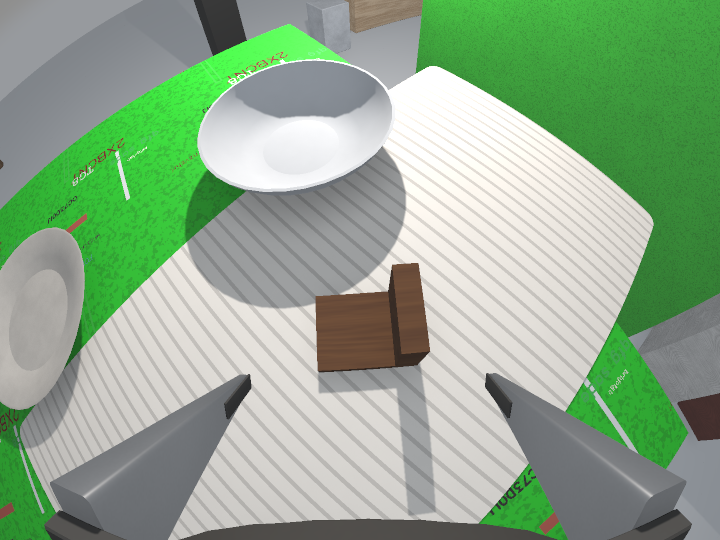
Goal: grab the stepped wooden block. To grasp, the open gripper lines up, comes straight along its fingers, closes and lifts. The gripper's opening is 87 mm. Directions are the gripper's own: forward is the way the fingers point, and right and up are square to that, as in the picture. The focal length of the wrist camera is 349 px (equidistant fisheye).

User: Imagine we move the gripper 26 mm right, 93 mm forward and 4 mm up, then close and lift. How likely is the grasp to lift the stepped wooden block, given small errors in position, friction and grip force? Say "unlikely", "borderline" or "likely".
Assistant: borderline

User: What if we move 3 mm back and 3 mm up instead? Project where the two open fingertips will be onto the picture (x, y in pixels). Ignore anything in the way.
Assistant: (247, 377) and (488, 376)

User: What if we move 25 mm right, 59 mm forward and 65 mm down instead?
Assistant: (337, 441) and (483, 435)

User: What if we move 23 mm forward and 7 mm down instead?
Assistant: (268, 373) and (467, 372)

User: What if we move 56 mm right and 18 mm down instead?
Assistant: (402, 426) and (596, 403)

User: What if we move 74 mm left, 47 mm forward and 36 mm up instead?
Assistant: (150, 272) and (304, 271)

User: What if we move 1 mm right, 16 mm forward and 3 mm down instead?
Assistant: (266, 373) and (475, 371)

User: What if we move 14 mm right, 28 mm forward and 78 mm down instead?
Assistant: (311, 489) and (474, 484)
